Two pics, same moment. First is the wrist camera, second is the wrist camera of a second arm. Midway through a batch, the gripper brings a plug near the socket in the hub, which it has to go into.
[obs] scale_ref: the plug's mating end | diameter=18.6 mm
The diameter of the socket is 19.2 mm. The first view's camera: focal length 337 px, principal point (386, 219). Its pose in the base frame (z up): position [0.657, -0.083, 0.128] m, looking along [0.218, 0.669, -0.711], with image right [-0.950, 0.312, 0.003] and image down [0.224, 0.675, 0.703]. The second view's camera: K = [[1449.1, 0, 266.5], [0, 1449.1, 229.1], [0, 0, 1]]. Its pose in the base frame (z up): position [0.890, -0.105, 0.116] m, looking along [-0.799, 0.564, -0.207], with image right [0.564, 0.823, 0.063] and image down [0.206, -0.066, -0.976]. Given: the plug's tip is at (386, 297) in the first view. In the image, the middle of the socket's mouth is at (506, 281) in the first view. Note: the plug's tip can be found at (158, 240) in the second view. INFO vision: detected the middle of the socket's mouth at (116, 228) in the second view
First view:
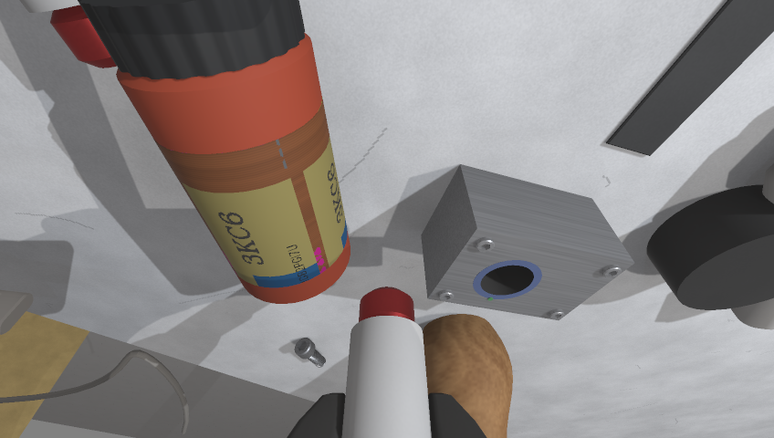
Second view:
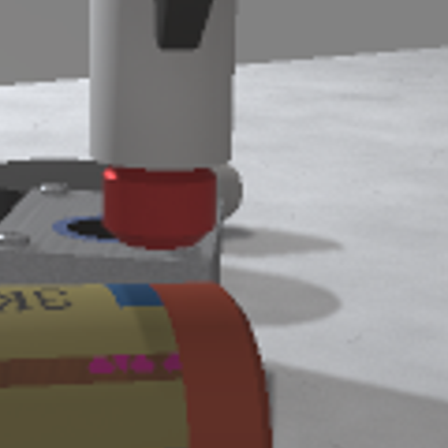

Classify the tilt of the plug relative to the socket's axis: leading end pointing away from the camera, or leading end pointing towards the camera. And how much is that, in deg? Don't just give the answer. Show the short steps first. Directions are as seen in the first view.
Leading end at (386, 297)
30 mm back along its center line: (386, 386)
If it were straight, that would be at (387, 387)
The difference has a component of 1.2 px towards the camera
At about 1.43 px/mm, that's 1.2 / 1.43 = 0.8 mm
Its back end leans asin(0.8 / 30) = 2° that way, so its leading end points away from the camera
Answer: Away, 2°
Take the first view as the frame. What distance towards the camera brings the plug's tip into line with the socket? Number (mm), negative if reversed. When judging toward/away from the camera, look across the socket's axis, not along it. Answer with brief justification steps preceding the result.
The first view: leading end at (386, 297), socket at (506, 281)
The second view: leading end at (158, 240), socket at (116, 228)
Let g be the gap along the axis, d the offset away from the first view's camera, and s the offset to the right in the first view
s ≈ -43.3 mm
In the first view it looks -3.6 mm out along the axis: 0.84 g + 0.53 d + 0.1 s = -3.6
In the second view it looks 7.1 mm across the axis (right is positive): 0.92 d - 0.39 s = 7.1
Solving: g = 7.6 mm, d = -10.6 mm
Answer: -10.6
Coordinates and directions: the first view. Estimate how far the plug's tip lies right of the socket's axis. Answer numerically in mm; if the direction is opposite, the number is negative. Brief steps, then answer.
Leading end at (386, 297), socket at (506, 281)
Gap along the axis ≈ 7.9 mm
Pushed straight in, it lands at (386, 279)
Its miss has a component of 118.4 px left
Scale that way ≈ 2.73 px/mm
Offset = 118.4 / 2.73 = 43.4 mm
Answer: -43.4
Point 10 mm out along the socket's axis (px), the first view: (514, 304)
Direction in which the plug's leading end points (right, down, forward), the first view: [0.00, -0.68, 0.73]
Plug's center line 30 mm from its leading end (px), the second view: (162, 58)
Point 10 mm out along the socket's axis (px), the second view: (118, 178)
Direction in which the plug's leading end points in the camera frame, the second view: [-0.04, 0.98, 0.22]
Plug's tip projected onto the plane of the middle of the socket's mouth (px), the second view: (156, 287)
